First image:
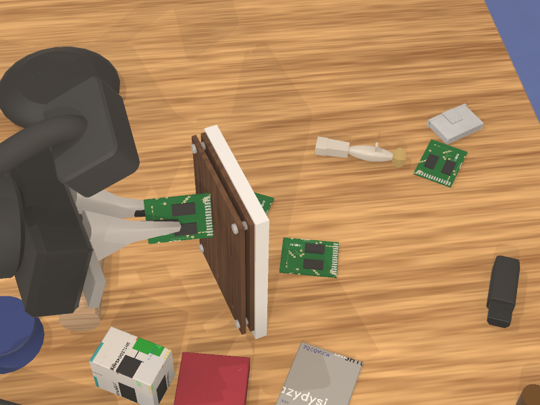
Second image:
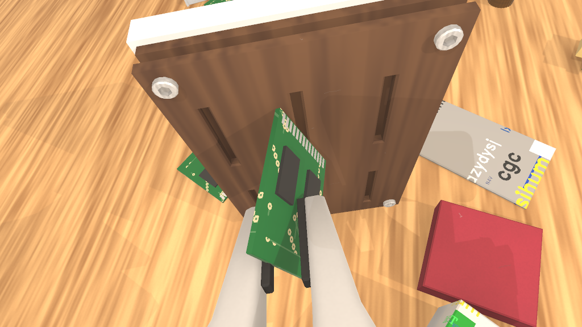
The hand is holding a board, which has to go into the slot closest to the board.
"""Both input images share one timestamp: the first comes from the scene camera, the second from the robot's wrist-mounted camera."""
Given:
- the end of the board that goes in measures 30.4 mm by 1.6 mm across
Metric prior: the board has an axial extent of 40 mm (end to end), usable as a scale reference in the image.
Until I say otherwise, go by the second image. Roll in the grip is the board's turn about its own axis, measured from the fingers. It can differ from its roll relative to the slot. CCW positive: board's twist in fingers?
+18°
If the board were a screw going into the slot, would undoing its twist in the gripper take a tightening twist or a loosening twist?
It would take a tightening twist of 18 degrees.
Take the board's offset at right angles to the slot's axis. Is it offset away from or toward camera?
Away
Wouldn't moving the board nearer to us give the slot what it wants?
Yes
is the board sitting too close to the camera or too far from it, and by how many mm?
too far from the camera, 2.4 mm
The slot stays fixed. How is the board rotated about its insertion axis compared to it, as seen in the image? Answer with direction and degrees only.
counterclockwise 22 degrees
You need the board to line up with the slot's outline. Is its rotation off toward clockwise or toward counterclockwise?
It's off toward counterclockwise.
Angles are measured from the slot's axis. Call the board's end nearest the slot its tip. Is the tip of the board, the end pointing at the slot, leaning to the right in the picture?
Yes
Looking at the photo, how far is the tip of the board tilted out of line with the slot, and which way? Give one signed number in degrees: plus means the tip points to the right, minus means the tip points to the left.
14°
